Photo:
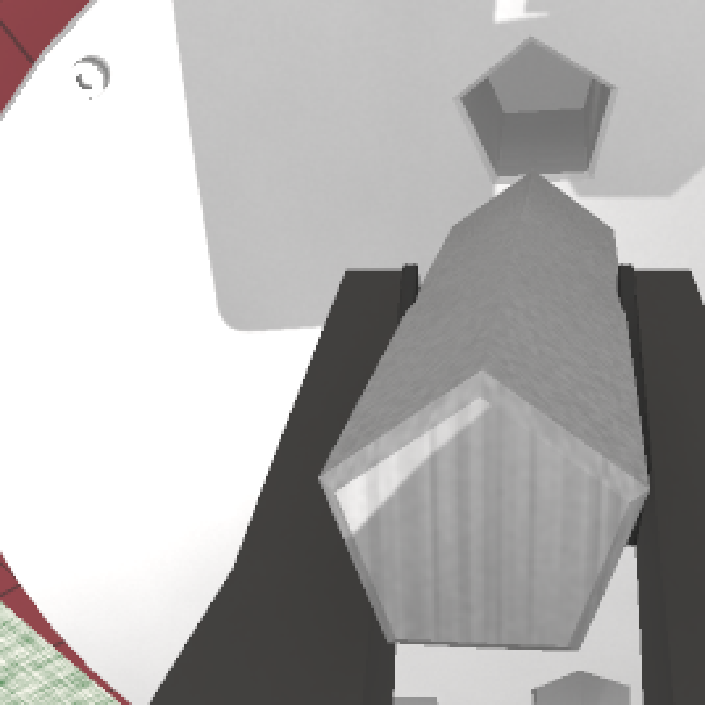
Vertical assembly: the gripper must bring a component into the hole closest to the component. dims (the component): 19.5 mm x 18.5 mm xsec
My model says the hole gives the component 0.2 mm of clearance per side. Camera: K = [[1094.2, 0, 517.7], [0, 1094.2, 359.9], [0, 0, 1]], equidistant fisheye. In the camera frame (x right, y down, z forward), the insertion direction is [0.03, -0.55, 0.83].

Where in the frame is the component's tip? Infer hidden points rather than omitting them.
[532, 251]
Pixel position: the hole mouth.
[537, 118]
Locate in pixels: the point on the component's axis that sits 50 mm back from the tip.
[506, 395]
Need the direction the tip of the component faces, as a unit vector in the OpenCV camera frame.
[0.05, -0.32, 0.95]
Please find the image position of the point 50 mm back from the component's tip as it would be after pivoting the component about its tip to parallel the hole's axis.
[521, 530]
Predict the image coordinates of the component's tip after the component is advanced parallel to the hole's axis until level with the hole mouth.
[535, 192]
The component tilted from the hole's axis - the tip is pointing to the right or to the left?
Right
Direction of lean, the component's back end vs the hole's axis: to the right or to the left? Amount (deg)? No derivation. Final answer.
Left, 2°
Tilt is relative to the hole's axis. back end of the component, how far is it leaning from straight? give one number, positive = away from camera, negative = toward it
-15°
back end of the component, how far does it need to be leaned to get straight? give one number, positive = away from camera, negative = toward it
+15°
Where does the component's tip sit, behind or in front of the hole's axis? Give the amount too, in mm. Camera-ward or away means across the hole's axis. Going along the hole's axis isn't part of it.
Behind, 10.9 mm
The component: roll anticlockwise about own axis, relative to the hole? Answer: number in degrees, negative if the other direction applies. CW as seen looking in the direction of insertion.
-5
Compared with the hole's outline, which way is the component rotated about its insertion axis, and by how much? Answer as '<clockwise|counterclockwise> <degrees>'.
clockwise 5
